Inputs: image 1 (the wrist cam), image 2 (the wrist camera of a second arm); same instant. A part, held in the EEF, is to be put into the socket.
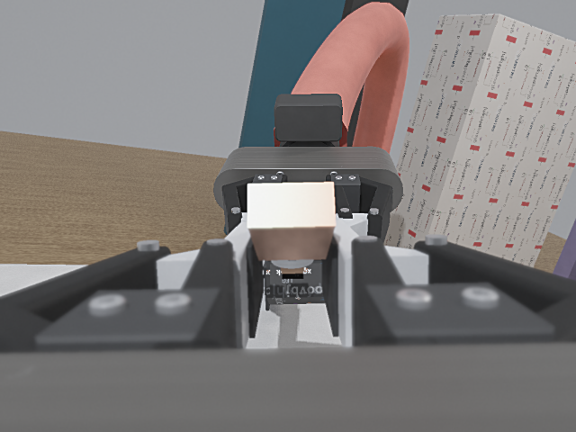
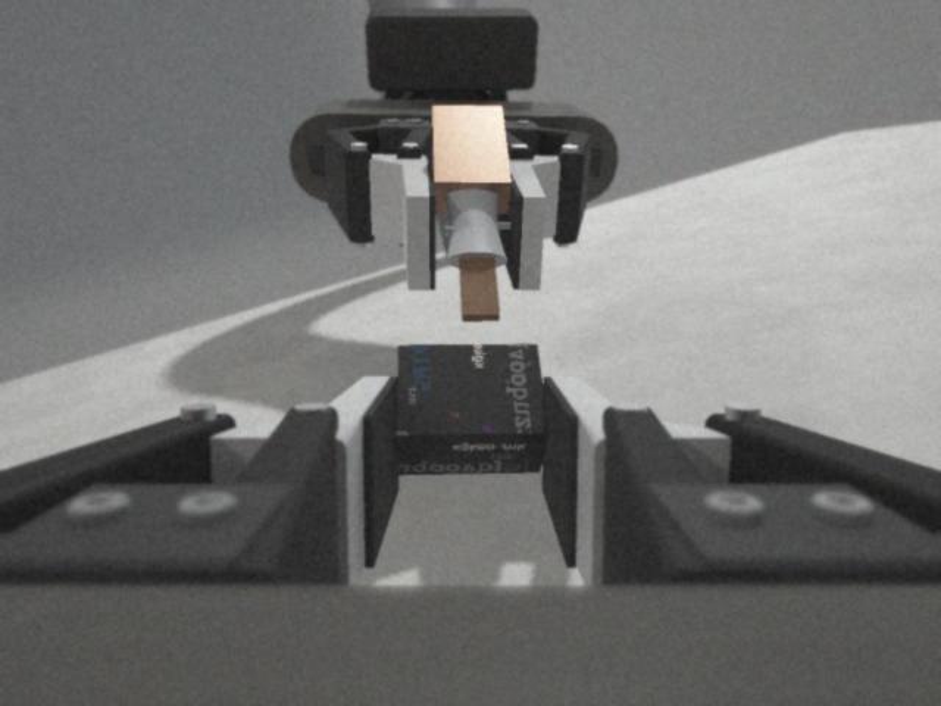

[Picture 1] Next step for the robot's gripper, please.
It's lined up and straight, so guide it straight in.
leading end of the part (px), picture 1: (292, 270)
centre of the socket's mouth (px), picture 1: (292, 275)
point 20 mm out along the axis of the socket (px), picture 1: (292, 265)
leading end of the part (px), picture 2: (481, 318)
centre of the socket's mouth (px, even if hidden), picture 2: (483, 358)
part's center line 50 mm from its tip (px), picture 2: (470, 176)
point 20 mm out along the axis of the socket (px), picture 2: (478, 290)
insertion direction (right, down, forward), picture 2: [0.05, 0.78, -0.63]
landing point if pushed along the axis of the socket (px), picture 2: (484, 359)
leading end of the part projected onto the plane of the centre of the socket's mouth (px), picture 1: (292, 276)

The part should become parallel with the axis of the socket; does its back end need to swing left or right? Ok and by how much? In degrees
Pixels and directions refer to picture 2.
0°

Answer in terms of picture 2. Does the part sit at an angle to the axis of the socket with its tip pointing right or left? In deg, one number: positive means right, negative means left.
0
